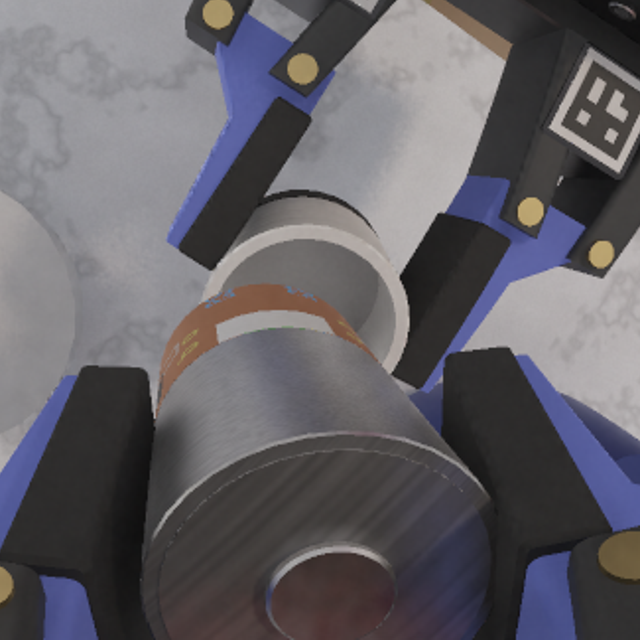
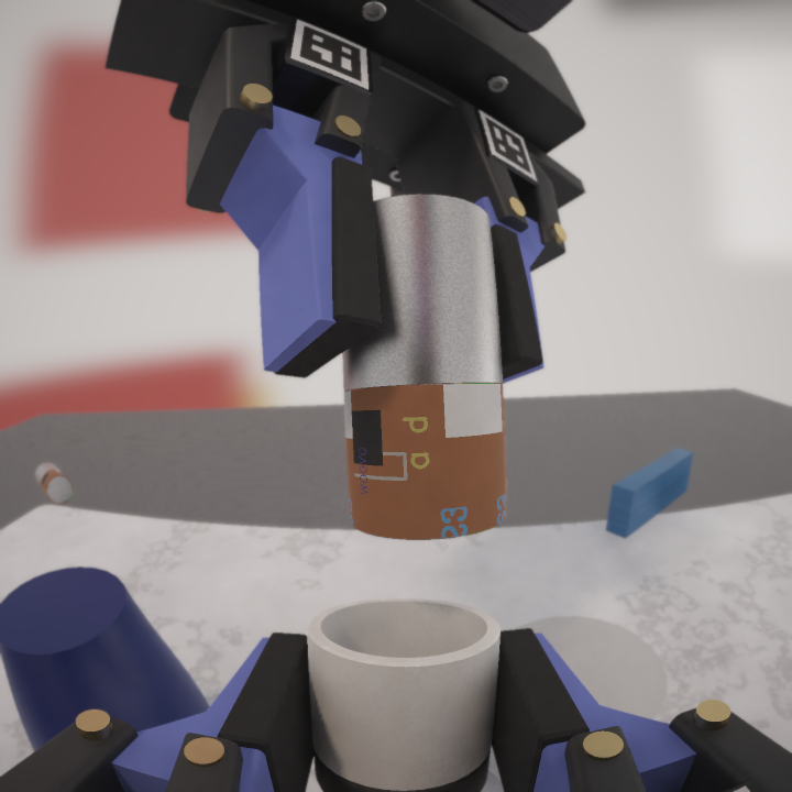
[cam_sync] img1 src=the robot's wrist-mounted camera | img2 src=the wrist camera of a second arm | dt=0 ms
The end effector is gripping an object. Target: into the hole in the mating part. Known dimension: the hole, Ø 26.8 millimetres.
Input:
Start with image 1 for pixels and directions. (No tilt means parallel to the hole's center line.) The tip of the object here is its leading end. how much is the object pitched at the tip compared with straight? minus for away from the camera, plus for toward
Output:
-4°

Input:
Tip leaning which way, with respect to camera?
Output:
Away from the camera.

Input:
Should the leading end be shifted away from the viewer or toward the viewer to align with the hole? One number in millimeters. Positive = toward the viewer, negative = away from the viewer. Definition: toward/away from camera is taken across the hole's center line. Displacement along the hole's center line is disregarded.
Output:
1

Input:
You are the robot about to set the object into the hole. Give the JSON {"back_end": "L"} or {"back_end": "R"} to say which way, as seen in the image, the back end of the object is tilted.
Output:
{"back_end": "R"}

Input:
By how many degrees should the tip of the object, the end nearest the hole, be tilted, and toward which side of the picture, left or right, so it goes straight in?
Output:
7° to the right
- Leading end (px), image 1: (263,379)
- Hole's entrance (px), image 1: (304,325)
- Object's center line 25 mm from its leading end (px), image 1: (286,457)
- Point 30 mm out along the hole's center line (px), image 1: (311,411)
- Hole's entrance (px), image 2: (404,624)
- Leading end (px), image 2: (428,518)
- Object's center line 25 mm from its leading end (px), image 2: (422,368)
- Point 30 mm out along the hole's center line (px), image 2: (406,441)
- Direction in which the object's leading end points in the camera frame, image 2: [0.04, 1.00, -0.02]
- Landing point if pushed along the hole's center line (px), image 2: (426,616)
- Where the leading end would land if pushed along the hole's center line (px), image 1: (265,334)
